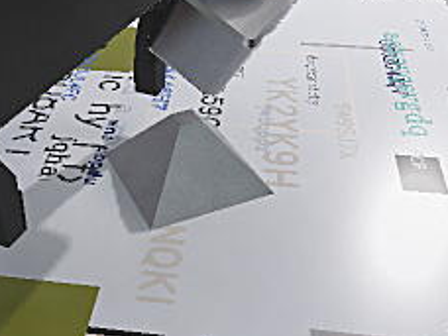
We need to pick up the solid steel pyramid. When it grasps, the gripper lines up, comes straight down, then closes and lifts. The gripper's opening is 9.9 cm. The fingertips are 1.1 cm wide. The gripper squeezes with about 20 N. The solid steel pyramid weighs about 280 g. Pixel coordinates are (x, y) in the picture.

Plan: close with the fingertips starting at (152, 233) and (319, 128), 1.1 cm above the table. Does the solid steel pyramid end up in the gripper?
No.
